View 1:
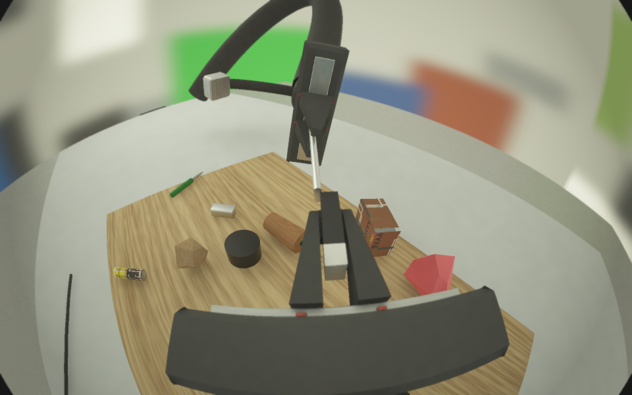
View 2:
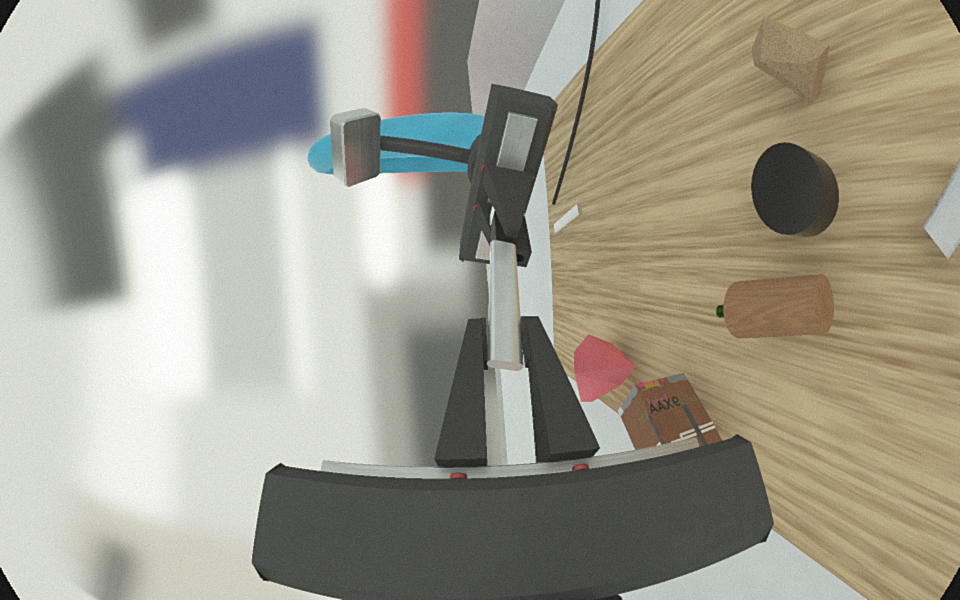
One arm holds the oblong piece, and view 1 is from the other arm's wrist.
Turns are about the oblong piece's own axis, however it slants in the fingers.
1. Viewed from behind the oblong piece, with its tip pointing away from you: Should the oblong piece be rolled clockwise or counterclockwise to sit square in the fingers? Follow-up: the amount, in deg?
Counterclockwise, 14 deg

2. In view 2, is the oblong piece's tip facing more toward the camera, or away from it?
Away

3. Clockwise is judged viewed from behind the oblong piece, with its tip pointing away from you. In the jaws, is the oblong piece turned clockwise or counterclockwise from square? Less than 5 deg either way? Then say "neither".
Clockwise

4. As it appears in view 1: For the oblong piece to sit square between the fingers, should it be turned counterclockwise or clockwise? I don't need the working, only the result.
Clockwise

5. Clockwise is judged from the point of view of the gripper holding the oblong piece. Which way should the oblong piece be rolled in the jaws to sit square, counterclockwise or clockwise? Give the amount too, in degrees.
Counterclockwise, 14 deg
